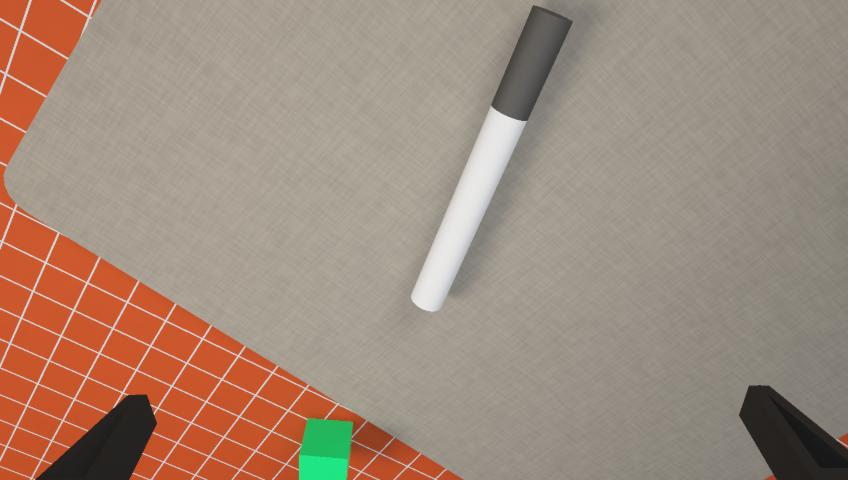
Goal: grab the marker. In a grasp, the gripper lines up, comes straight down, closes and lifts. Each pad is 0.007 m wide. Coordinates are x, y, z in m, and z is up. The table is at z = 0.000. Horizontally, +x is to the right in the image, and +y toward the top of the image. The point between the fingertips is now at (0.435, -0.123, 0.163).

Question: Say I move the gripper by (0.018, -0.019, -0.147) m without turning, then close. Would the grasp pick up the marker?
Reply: No.
